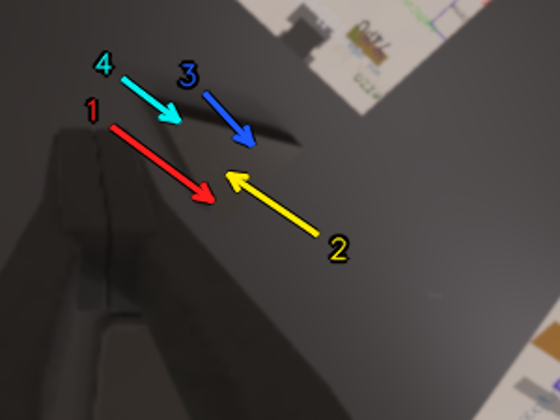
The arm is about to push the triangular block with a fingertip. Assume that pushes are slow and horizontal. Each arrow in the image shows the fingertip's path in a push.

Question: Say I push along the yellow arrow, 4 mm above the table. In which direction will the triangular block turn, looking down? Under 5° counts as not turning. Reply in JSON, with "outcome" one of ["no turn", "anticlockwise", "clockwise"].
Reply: {"outcome": "clockwise"}
